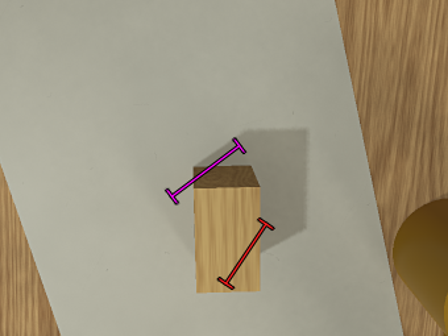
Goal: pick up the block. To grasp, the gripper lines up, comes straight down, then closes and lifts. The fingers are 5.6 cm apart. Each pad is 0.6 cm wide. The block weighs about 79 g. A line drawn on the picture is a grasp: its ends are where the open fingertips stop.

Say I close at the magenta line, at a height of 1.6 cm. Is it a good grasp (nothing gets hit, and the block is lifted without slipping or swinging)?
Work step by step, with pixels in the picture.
Open fingertips: [171, 196] and [239, 145]
Way in: clear.
The fingers overlap it by 3.1 cm from their tips.
They meet a corner or a slope.
That's too steep for friction to hold.
Answer: No
